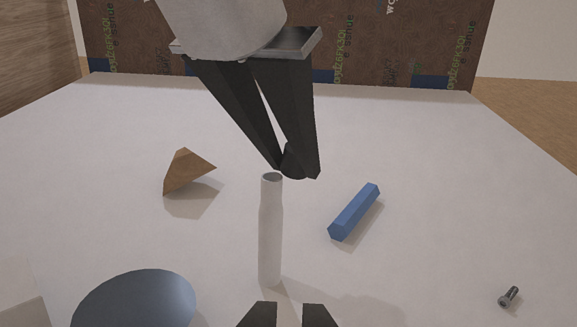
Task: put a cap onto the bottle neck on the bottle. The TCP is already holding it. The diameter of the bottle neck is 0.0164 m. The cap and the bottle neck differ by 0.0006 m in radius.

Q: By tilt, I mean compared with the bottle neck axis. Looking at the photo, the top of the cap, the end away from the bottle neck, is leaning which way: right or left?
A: right
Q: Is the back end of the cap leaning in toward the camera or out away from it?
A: toward
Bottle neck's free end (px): [271, 176]
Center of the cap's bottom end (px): [294, 171]
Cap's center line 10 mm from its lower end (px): [296, 160]
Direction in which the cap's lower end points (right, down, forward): [-0.18, 0.83, 0.53]
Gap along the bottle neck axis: 3.3 mm
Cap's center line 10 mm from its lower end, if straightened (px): [294, 159]
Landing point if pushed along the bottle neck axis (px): [294, 175]
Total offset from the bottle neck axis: 16.9 mm
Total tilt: 10 degrees
